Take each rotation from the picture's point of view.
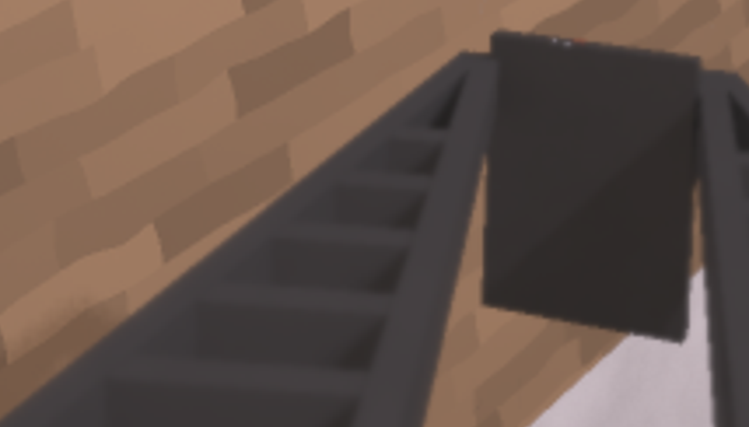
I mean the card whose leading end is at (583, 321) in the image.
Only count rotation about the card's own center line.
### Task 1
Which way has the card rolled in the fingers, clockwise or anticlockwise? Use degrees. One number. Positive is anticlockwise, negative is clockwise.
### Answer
-18
